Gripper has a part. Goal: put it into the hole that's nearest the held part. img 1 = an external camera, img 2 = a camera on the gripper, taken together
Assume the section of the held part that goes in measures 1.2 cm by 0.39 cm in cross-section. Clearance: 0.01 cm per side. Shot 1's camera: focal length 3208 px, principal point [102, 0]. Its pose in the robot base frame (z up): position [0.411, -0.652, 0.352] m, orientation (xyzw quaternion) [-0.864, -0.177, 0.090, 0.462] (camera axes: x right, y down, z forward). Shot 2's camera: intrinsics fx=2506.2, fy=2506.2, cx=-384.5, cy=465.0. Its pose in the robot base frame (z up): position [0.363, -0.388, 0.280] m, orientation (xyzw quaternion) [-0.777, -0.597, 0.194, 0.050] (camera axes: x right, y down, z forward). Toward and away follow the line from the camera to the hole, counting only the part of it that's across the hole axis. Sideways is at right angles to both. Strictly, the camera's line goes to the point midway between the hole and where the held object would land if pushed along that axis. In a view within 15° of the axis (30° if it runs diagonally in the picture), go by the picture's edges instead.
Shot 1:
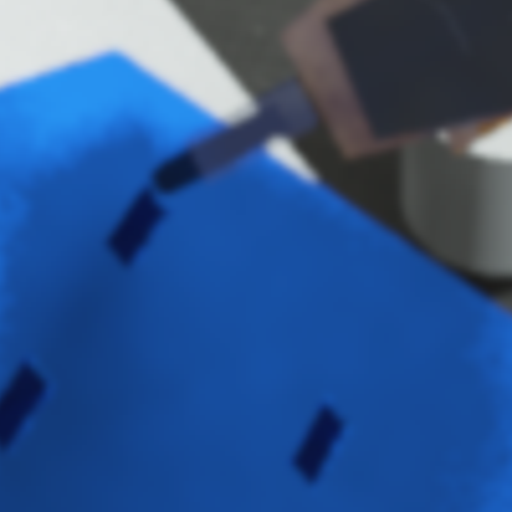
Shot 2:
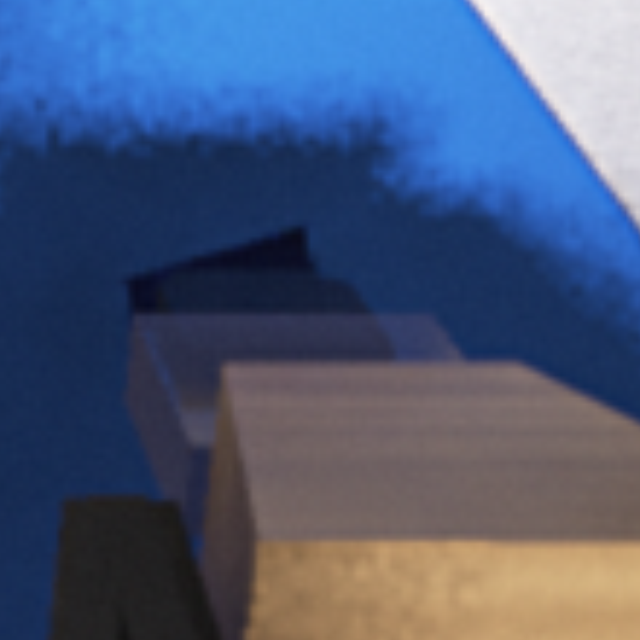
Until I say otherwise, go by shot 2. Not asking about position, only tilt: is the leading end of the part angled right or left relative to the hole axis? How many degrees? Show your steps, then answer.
Leading end at [240, 291]
30 mm back along its center line: [359, 507]
If it were straight, that would be at [359, 507]
The difference has a component of 0.0 px right
At about 19.44 px/mm, that's 0.0 / 19.44 = 0.0 mm
Its rear end leans asin(0.0 / 30) = 0° that way
Answer: 0 degrees
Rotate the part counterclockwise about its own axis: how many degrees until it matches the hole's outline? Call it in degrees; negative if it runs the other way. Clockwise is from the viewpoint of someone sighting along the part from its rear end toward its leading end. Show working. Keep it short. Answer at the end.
Across its leading end, its midline runs from [173, 291] to [306, 291]
Matched to the hole, that would run from [175, 310] to [305, 271]
So it's rolled about 18° clockwise
Answer: 18
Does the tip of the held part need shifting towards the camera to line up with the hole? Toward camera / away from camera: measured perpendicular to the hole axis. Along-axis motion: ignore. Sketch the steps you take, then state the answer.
Shot 2: leading end at [240, 291], hole at [222, 283]
Shot 1: leading end at [174, 174], hole at [138, 226]
Let g be the gap along the axis, d the offset away from shot 2's camera, and s the offset to the right in shot 2
s ≈ 0.7 mm
In shot 2 it looks 1.0 mm out along the axis: 0.43 g + 0.9 d = 1.0
In shot 1 it looks 6.6 mm out along the axis: 0.77 g + 0.33 d + 0.54 s = 6.6
Solving: g = 9.6 mm, d = -3.5 mm
Answer: No
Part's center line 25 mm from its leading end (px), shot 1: [327, 90]
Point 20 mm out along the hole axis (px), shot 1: [256, 162]
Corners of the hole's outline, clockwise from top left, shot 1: [147, 185], [168, 210], [129, 269], [107, 243]
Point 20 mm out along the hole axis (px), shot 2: [289, 408]
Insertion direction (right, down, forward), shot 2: [0.01, -0.44, 0.90]
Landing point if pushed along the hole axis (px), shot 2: [210, 237]
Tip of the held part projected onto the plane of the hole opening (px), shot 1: [119, 205]
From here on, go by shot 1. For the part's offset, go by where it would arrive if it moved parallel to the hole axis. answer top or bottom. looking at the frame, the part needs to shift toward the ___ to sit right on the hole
bottom
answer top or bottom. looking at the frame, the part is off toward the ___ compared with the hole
top
